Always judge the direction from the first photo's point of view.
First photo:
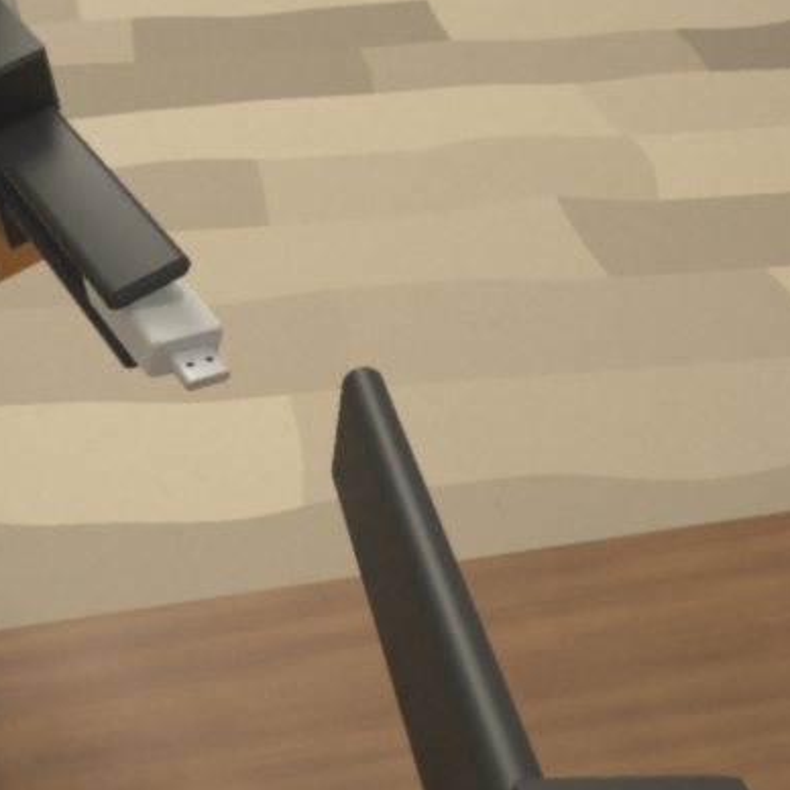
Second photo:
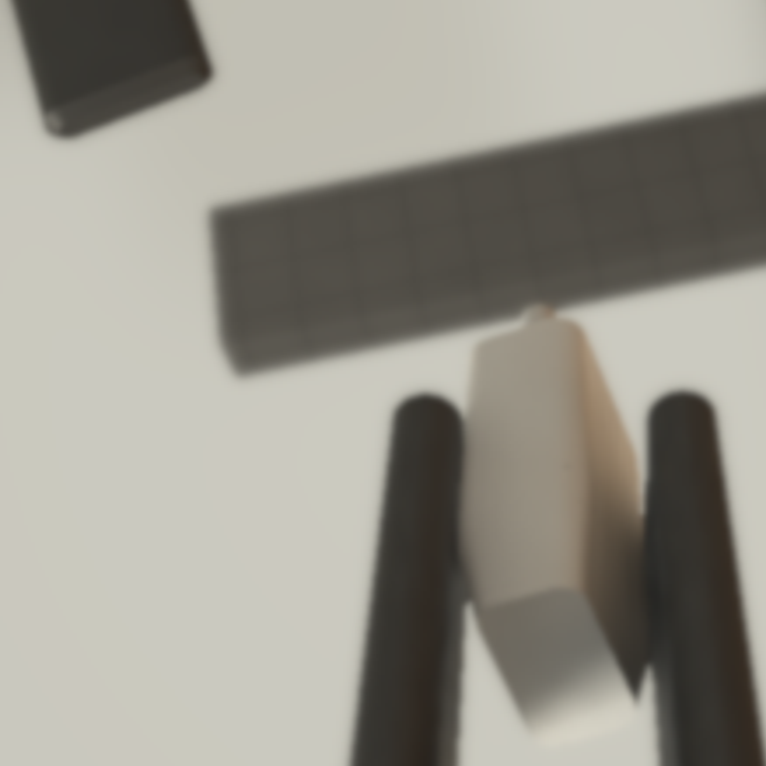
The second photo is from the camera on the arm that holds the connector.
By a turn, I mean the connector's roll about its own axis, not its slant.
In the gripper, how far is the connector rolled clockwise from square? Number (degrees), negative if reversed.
+20
